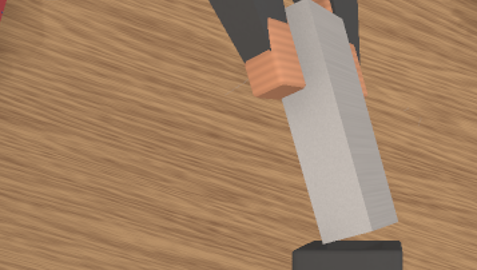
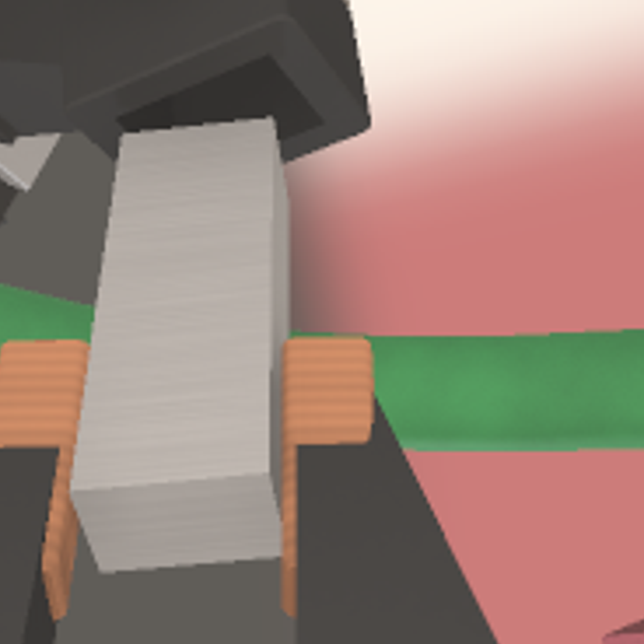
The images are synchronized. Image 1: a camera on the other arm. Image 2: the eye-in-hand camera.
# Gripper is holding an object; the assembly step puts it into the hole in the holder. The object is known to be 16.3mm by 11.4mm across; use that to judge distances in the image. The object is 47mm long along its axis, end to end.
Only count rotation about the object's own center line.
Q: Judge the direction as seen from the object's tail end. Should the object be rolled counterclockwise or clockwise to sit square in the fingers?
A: Clockwise

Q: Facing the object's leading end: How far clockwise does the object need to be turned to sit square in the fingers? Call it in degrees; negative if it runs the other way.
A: -7

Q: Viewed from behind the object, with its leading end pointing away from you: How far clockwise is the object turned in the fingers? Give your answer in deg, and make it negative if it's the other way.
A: -7

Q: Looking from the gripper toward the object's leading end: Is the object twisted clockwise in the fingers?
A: No
